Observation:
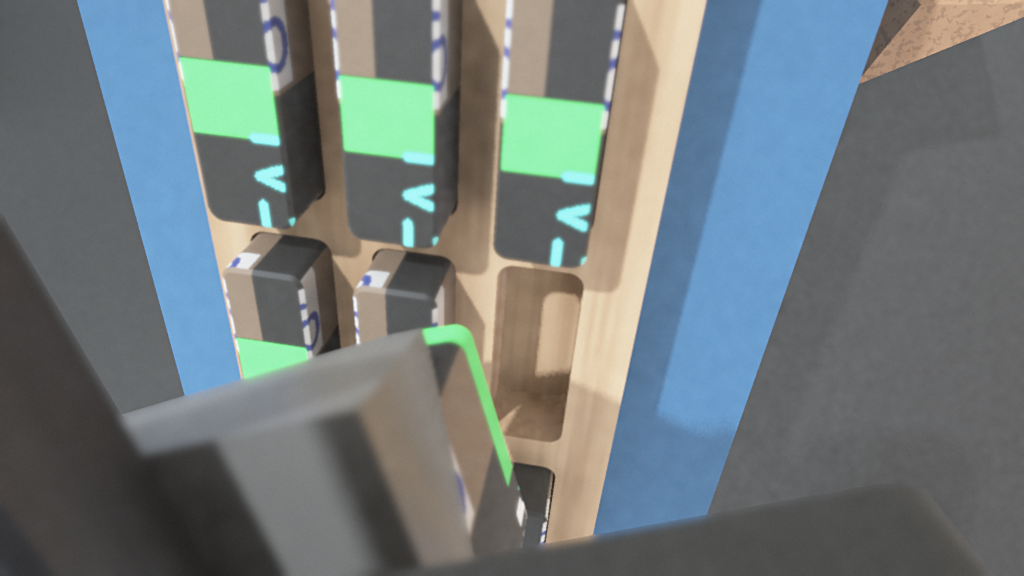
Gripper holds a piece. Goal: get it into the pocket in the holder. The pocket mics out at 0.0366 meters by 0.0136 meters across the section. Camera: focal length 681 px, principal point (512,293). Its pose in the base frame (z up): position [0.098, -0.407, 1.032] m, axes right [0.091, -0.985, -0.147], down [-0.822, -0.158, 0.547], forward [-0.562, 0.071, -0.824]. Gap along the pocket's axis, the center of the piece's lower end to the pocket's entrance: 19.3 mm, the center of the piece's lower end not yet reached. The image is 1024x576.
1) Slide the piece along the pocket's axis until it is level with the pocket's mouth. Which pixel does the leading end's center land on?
(484,350)

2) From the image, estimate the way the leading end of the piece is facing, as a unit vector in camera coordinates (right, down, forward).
[0.14, -0.45, 0.88]

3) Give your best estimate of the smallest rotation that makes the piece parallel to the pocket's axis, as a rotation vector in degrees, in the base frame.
[0, -6, 0]

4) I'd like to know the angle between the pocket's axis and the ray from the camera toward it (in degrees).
40°

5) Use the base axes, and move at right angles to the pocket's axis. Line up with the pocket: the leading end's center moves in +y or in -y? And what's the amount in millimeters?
-y, 8 mm

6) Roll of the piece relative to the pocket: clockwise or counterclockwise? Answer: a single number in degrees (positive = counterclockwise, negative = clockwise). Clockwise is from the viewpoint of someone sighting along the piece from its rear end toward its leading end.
19

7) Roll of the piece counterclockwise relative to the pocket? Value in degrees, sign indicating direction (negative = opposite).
19

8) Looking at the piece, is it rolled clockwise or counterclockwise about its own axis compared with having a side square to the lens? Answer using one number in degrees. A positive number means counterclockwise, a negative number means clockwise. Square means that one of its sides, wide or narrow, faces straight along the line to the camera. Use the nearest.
30

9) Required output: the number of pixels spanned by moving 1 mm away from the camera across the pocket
4.6

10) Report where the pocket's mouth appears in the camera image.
(531,361)

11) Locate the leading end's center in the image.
(460,432)

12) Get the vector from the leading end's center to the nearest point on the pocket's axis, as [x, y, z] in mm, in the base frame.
[-0.6, -8.2, 0.0]

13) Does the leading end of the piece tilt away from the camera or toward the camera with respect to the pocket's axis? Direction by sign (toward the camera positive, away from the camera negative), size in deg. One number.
-6

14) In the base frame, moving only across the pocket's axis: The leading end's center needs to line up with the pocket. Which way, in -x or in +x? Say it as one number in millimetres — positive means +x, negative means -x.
-1
